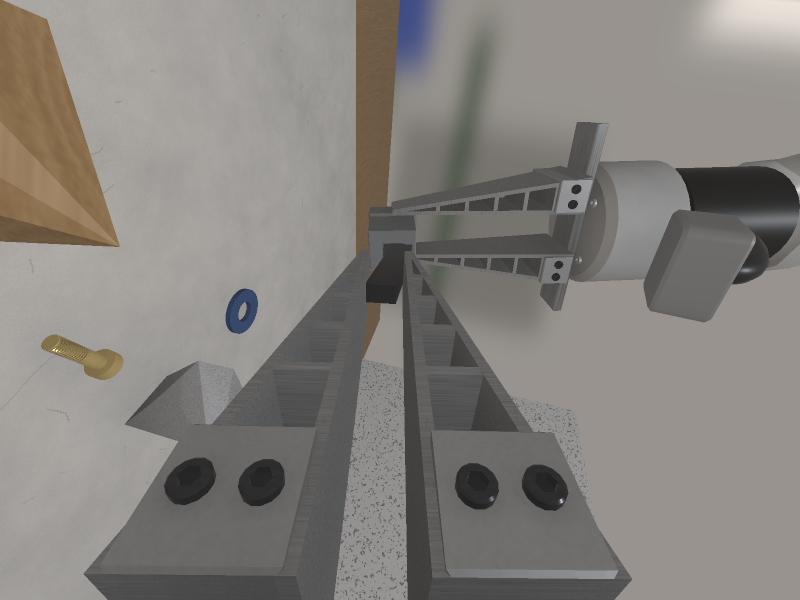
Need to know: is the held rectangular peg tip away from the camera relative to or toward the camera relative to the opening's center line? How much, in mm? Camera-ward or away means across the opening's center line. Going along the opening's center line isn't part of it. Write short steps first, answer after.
Tip at (402, 250), opening at (392, 250)
Gap along the axis ≈ 6.8 mm
Pushed straight in, it lands at (402, 245)
Its miss has a component of 4.6 px toward the camera
Scale that way ≈ 1.8 px/mm
Offset = 4.6 / 1.8 = 2.6 mm
Answer: toward, 2.6 mm
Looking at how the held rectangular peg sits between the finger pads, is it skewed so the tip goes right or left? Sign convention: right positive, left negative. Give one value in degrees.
8
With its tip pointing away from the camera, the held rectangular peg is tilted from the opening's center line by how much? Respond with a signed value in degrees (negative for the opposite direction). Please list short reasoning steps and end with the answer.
Tip at (402, 250)
50 mm back along its center line: (386, 281)
If it were straight, that would be at (404, 300)
The difference has a component of 17.5 px toward the camera
At about 2.37 px/mm, that's 17.5 / 2.37 = 7.4 mm
Its tail end leans asin(7.4 / 50) = 9° that way, so its tip points away from the camera
Answer: 9
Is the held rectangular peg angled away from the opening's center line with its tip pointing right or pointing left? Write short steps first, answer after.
Tip at (402, 250)
50 mm back along its center line: (386, 281)
If it were straight, that would be at (404, 300)
The difference has a component of 17.2 px left
At about 2.69 px/mm, that's 17.2 / 2.69 = 6.4 mm
Its tail end leans asin(6.4 / 50) = 7° that way, so its tip points right
Answer: right
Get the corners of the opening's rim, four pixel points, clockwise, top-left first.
(381, 244), (402, 243), (402, 256), (382, 256)
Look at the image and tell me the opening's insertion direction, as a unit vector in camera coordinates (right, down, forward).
[-0.01, -0.50, 0.87]
